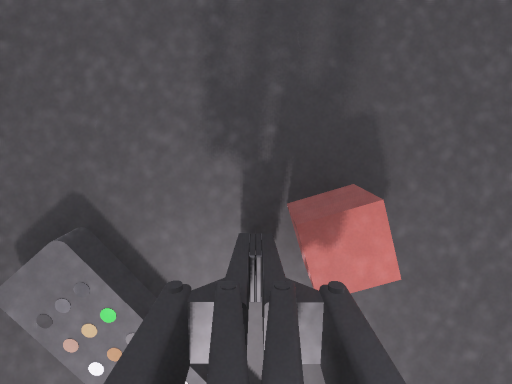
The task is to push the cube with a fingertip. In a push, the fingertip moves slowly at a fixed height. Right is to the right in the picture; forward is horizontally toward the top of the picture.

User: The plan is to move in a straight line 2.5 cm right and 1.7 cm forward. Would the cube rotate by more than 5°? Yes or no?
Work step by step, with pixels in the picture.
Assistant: The push goes from [255, 253] to [312, 216].
In the picture, it goes mostly right.
The center of mass is at [337, 237]. Projected to the push's height, it's at [332, 230].
The push's line passes above the center of mass.
Pushing right, above the center of mass, turns it clockwise.
Answer: Yes

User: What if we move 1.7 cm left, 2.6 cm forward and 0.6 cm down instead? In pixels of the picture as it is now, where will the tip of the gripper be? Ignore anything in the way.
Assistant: [219, 194]

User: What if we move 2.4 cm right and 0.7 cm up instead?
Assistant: [311, 260]

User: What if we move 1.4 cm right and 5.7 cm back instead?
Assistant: [284, 361]
